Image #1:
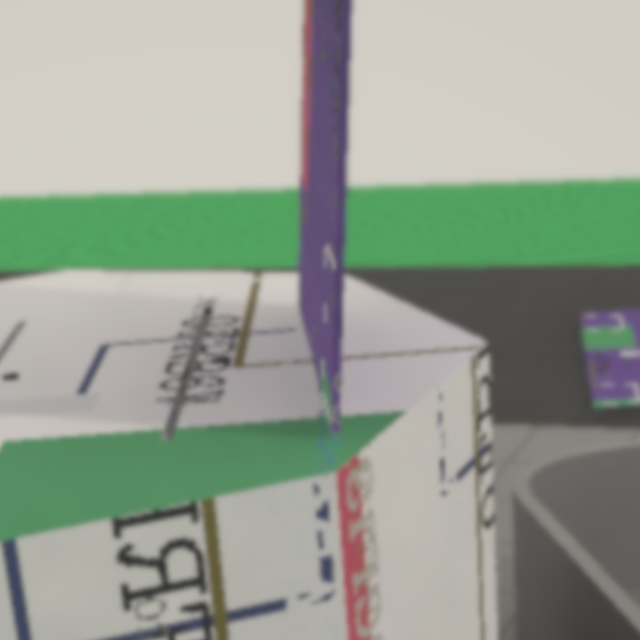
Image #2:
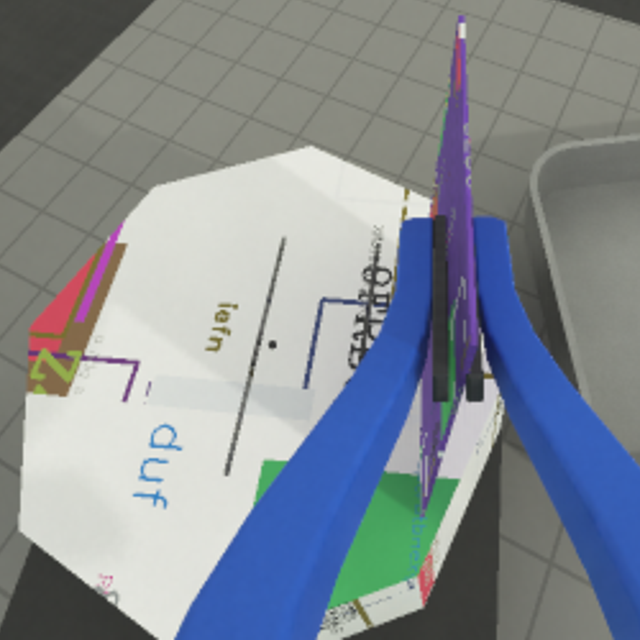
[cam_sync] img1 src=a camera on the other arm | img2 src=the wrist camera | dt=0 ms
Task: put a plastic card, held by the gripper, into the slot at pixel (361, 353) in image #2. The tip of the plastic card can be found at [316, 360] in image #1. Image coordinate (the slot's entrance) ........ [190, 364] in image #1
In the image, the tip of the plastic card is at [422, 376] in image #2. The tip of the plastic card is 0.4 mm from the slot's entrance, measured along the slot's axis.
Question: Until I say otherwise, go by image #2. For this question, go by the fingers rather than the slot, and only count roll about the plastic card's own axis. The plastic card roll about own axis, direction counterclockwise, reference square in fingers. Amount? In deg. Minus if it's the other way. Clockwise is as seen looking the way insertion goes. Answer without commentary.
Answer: 0
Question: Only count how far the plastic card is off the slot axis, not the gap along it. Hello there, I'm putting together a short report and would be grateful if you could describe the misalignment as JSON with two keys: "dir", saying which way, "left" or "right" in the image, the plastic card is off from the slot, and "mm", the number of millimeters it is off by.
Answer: {"dir": "right", "mm": 12.7}
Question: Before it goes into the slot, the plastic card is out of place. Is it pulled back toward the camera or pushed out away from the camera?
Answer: Pulled back
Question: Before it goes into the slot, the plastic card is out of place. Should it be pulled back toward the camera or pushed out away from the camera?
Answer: Pushed out
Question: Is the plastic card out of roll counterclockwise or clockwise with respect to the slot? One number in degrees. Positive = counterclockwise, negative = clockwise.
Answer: 5
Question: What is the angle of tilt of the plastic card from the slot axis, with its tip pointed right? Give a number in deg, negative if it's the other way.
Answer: -5
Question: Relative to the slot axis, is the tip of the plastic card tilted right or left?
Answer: left
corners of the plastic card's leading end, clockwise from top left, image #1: [298, 306], [305, 306], [338, 430], [329, 430]
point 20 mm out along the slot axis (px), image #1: [170, 182]
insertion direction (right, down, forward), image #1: [0.10, 0.89, 0.44]
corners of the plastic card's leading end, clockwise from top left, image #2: [421, 268], [425, 268], [424, 508], [419, 508]
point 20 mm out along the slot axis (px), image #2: [353, 315]
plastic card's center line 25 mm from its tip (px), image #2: [431, 329]
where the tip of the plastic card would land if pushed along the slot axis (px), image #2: [423, 376]
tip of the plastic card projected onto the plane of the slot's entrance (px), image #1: [316, 364]
